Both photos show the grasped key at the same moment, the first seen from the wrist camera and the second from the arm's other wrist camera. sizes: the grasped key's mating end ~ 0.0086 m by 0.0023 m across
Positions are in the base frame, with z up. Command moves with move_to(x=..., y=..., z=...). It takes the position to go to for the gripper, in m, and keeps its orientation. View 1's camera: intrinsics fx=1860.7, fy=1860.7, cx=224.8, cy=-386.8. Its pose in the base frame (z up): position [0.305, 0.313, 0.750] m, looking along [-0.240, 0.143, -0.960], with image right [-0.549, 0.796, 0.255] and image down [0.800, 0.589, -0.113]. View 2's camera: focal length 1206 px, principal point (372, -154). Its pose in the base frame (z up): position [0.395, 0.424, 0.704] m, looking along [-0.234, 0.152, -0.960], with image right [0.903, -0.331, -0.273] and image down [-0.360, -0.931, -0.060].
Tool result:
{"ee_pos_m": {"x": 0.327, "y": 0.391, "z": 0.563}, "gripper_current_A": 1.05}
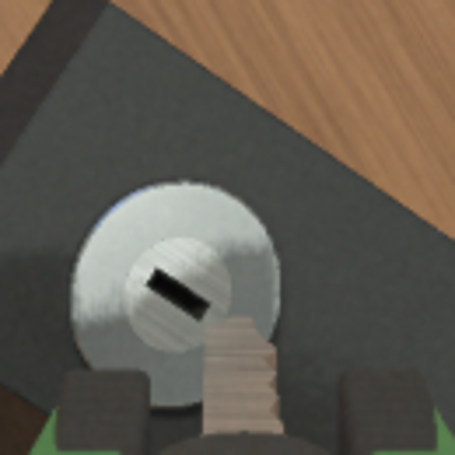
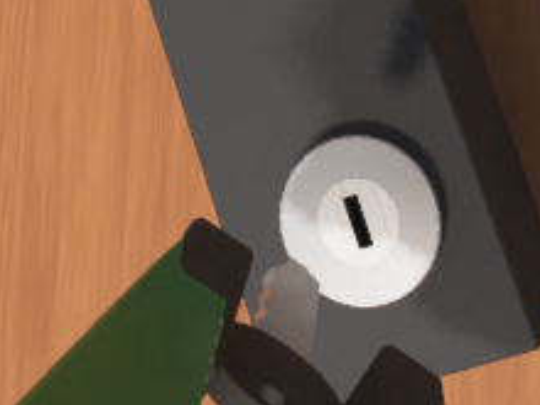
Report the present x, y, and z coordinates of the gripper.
{"x": 0.327, "y": 0.391, "z": 0.563}
